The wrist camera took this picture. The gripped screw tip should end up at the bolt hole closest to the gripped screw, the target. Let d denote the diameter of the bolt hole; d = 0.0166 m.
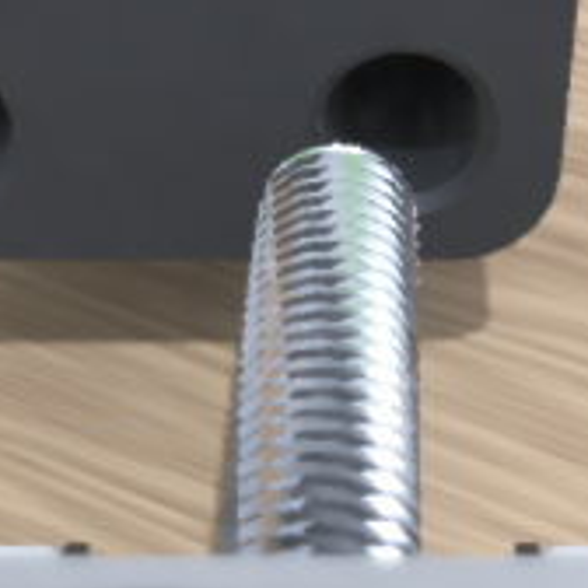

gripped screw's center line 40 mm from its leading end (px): [322, 481]
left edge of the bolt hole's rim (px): [320, 136]
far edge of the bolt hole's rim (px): [403, 203]
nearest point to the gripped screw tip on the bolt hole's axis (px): [405, 173]
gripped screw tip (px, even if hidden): [337, 208]
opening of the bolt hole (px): [402, 133]
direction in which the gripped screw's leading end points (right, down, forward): [0.03, -0.64, 0.77]
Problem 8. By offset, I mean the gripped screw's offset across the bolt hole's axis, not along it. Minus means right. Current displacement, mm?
6.8 mm
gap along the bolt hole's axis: 7.9 mm
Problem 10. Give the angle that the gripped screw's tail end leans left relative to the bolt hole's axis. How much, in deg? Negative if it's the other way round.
2
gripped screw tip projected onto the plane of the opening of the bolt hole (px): [337, 168]
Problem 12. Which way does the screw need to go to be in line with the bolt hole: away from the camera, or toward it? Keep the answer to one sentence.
It needs to go toward the camera.
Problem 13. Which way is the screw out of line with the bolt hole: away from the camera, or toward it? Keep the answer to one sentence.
It is out of line away from the camera.
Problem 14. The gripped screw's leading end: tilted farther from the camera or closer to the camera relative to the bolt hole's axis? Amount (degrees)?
closer, 1°
